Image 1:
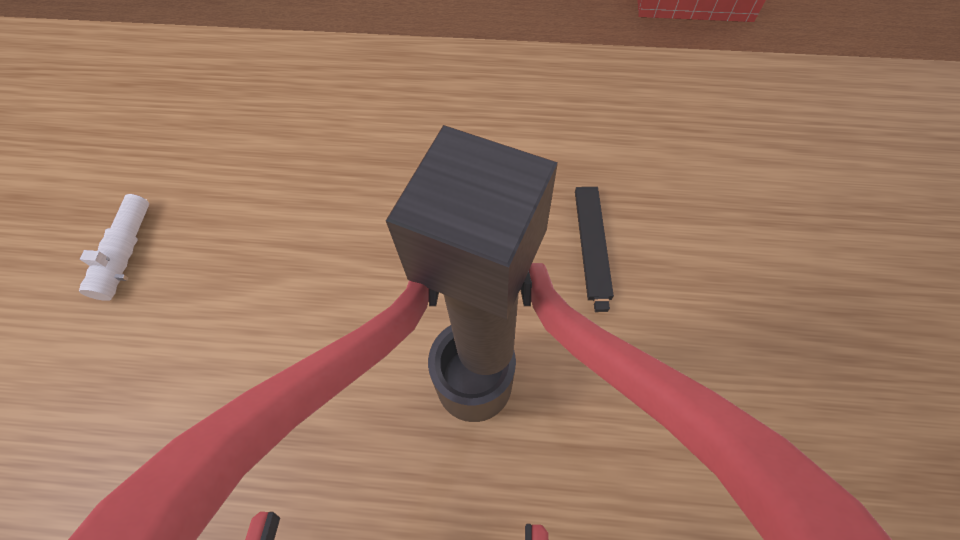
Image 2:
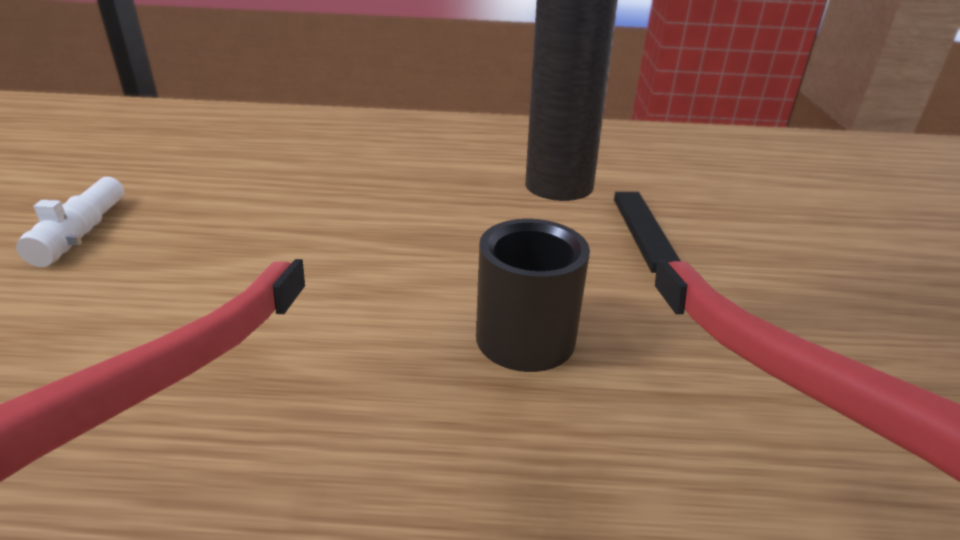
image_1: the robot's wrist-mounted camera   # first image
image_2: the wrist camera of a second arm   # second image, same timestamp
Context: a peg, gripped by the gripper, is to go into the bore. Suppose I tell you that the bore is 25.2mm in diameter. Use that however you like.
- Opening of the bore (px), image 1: (471, 360)
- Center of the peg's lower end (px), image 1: (485, 347)
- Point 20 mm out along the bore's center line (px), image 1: (470, 345)
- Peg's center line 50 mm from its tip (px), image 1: (481, 290)
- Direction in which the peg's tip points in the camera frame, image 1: [0.03, 0.44, 0.90]
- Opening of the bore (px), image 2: (534, 245)
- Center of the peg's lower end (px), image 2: (559, 185)
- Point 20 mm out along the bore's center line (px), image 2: (539, 187)
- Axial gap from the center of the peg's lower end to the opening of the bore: 21.4 mm
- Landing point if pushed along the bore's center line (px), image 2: (552, 247)
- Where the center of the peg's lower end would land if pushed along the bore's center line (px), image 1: (485, 363)

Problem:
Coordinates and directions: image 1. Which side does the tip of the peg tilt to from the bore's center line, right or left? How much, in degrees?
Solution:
Right, 1 deg

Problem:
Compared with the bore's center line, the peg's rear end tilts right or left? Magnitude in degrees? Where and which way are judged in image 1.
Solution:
Left, 1 deg

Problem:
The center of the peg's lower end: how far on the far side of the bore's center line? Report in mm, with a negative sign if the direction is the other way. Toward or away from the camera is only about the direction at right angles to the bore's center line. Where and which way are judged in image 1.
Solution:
-1.4

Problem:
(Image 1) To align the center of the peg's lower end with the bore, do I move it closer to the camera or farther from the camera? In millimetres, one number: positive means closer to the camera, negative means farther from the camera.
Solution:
-1.4

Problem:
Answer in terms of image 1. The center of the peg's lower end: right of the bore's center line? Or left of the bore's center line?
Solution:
Right
